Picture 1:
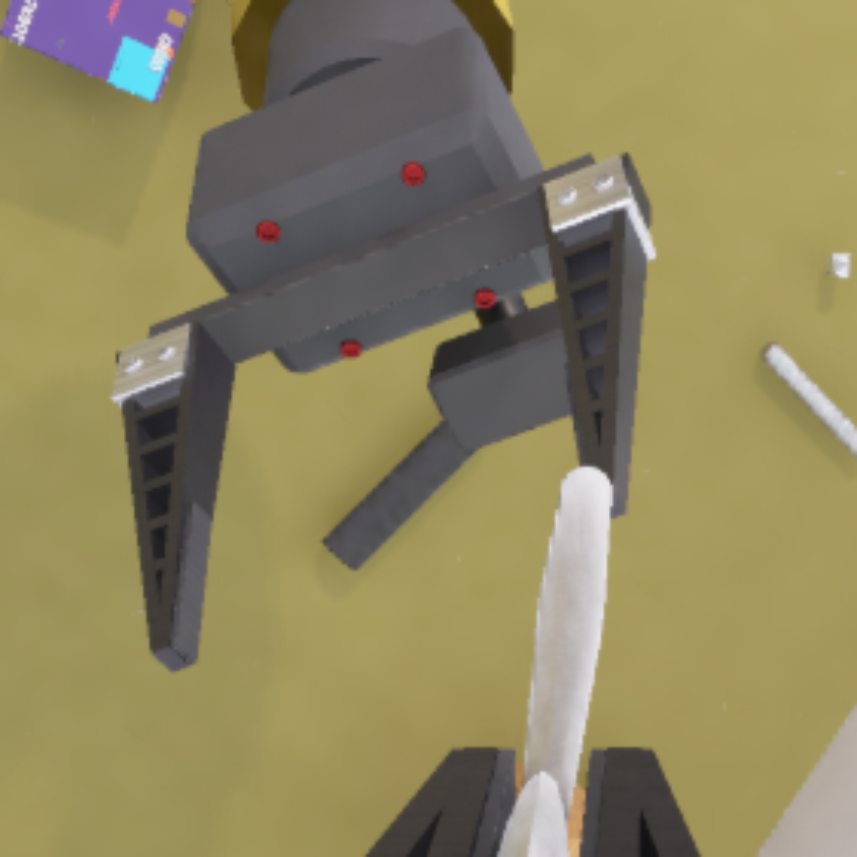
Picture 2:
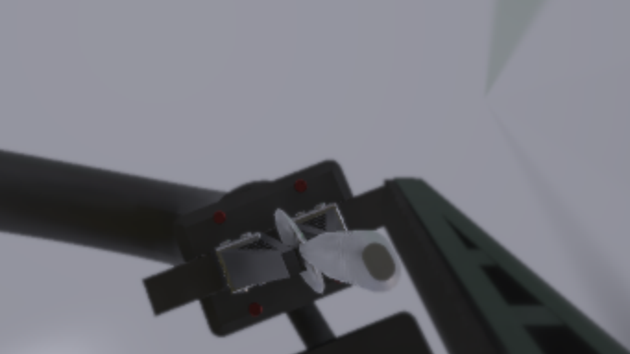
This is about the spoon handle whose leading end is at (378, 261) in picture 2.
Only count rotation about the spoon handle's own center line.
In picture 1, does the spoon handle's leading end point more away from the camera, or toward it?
away
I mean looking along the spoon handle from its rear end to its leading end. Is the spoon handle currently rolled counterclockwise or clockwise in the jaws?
clockwise
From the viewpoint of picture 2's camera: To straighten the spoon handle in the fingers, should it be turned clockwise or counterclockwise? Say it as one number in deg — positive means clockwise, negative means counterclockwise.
+6
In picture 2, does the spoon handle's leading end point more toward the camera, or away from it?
toward
